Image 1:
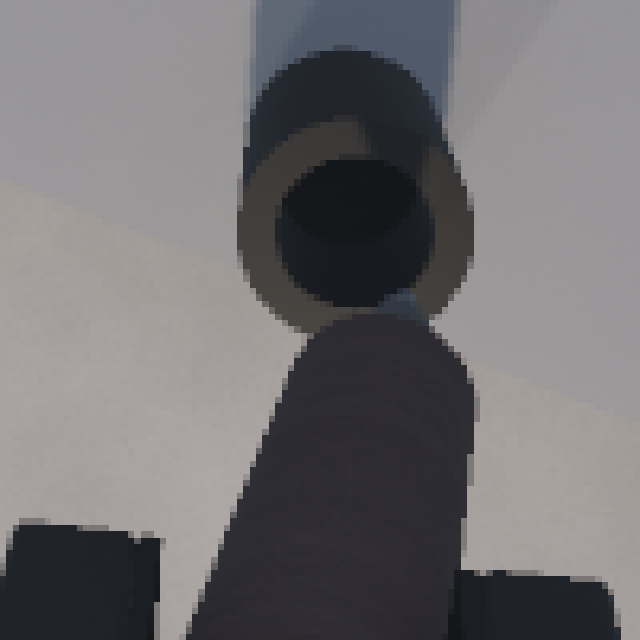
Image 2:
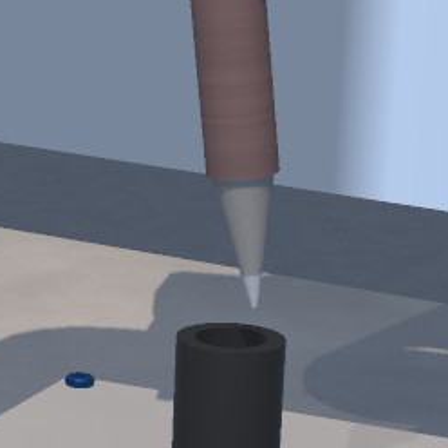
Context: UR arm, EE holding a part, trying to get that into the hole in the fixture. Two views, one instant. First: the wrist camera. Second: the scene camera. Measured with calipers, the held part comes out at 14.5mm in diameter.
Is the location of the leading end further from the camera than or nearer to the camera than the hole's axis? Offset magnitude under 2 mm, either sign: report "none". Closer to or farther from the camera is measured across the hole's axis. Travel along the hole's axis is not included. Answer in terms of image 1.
Further
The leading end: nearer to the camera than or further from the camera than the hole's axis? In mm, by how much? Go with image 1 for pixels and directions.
4.5 mm further
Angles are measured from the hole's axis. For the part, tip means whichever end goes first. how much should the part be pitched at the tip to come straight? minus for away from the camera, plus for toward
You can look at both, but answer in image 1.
+2°
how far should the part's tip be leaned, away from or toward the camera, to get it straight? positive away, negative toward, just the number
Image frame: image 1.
-2°
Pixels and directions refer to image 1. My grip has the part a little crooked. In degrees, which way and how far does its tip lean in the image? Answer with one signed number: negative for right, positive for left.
-7°
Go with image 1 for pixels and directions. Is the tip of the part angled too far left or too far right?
Too far right
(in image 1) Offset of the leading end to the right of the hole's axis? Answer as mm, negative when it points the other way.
3.6
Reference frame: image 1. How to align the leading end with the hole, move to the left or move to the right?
Left
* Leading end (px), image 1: [405, 298]
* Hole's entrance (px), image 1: [354, 233]
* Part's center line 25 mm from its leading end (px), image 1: [381, 394]
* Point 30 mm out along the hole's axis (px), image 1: [368, 338]
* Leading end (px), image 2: [254, 306]
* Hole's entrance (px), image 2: [231, 337]
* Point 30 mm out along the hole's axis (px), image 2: [238, 190]
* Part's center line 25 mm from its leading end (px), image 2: [243, 181]
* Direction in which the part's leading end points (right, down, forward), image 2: [0.08, 0.92, 0.38]
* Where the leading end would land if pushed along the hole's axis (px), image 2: [252, 343]
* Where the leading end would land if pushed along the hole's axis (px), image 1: [400, 272]
